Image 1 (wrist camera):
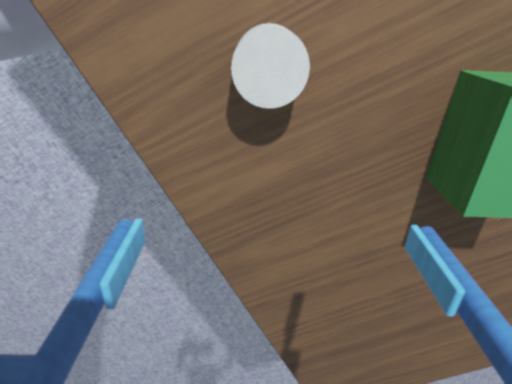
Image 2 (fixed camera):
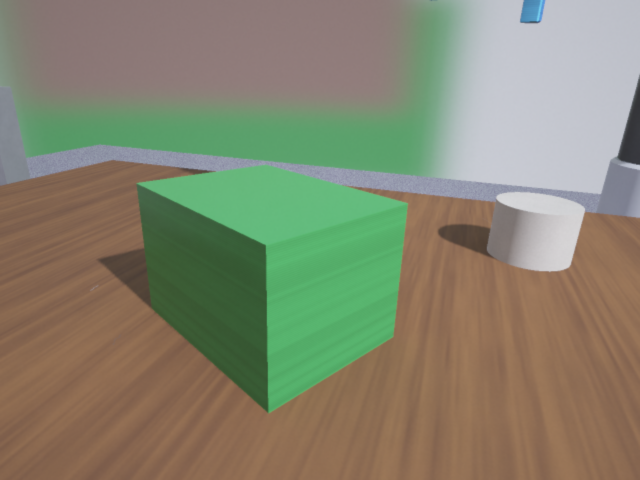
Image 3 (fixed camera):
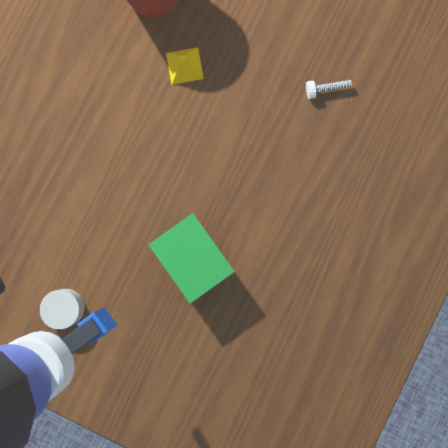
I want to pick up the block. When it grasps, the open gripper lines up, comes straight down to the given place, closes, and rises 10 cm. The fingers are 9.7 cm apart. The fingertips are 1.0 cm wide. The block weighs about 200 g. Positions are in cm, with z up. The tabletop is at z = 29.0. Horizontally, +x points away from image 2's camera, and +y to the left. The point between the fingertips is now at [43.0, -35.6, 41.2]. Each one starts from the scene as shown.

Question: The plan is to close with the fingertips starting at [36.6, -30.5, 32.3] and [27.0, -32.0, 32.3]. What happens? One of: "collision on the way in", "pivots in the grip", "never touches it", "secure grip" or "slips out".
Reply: never touches it

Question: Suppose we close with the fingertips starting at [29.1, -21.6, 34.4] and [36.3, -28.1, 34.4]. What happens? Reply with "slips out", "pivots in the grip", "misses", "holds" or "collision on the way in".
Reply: misses

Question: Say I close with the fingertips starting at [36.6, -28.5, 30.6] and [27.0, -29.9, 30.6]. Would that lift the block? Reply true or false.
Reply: false

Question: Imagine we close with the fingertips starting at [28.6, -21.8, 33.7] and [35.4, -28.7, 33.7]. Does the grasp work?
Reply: Yes

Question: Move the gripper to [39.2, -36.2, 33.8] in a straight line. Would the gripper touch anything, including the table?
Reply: No.

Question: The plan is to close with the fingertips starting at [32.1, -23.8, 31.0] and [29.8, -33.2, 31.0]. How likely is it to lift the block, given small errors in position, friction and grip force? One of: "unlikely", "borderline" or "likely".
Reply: unlikely
